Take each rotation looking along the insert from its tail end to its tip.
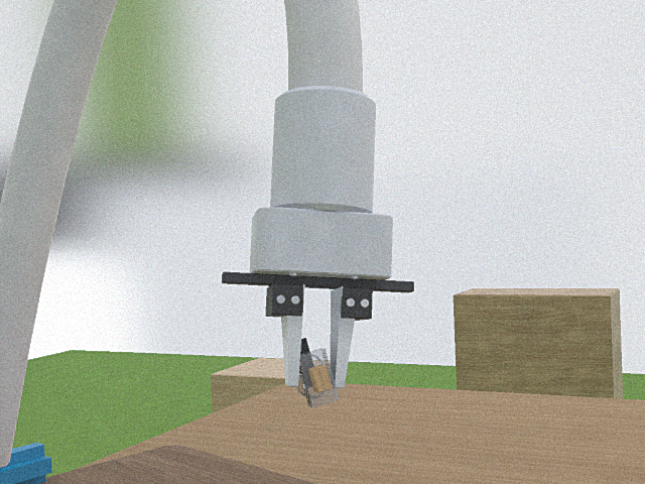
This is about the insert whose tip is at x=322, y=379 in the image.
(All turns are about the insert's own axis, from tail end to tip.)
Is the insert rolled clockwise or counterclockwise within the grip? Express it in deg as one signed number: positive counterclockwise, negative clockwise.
-18
